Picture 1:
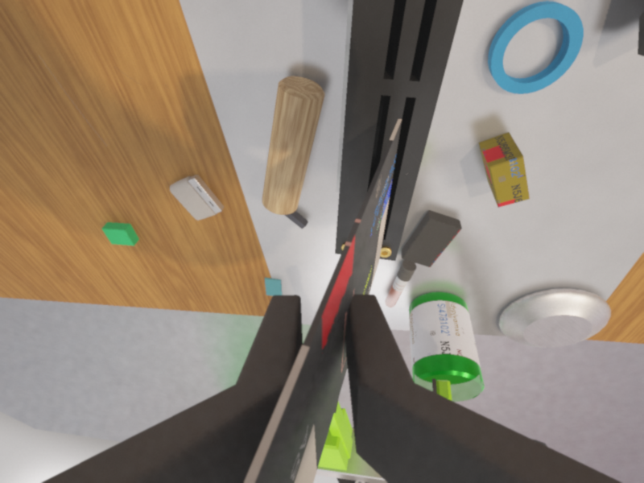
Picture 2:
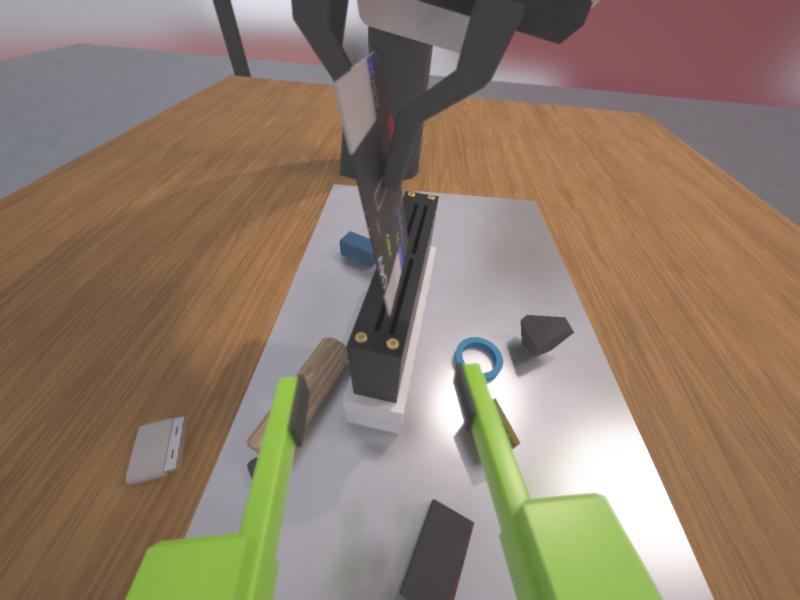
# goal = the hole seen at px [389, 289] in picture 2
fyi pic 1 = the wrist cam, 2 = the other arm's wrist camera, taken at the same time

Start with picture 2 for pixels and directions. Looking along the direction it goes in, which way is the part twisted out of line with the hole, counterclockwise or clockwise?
It's twisted 2° counterclockwise out of line.
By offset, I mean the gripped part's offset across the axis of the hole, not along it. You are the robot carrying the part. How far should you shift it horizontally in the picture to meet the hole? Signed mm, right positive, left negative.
-5 mm
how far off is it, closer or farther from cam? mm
closer, 1 mm
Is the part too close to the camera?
Yes.
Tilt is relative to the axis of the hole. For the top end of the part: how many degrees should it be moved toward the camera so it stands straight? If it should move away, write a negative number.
+3°
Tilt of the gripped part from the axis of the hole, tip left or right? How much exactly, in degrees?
right, 11°
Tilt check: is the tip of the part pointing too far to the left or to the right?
right
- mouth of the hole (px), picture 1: (373,178)
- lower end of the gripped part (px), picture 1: (387,202)
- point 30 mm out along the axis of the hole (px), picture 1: (369,237)
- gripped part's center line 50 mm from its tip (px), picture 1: (343,334)
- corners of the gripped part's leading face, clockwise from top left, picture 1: (397,123), (401,124), (379,259), (377,258)
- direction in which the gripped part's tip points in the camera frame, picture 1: [0.32, -0.64, 0.70]
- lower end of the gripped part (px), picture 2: (399,275)
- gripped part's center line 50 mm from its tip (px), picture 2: (383,178)
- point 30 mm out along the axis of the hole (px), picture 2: (391,245)
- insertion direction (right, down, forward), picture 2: [-0.05, 0.65, 0.75]
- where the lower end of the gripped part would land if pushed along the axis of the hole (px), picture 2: (398,291)
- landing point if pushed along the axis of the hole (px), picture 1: (387,181)
